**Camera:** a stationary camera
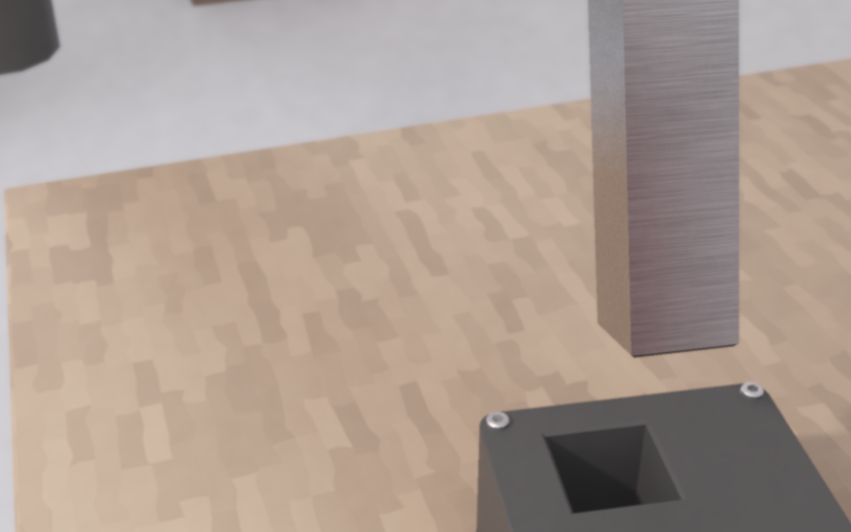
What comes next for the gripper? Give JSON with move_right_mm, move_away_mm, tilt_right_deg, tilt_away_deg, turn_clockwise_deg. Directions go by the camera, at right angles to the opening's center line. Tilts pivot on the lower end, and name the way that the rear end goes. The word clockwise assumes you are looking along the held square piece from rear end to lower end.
{"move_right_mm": -9.8, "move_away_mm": -5.6, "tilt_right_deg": 8, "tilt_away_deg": -19, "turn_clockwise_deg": 0}
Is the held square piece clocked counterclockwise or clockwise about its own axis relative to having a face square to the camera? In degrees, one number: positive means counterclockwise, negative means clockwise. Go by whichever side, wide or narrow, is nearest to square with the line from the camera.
20
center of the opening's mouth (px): [611, 464]
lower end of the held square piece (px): [665, 337]
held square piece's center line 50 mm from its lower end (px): [662, 147]
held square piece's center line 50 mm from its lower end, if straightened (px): [689, 170]
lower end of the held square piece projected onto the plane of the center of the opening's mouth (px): [648, 456]
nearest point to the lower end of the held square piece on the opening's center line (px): [625, 344]
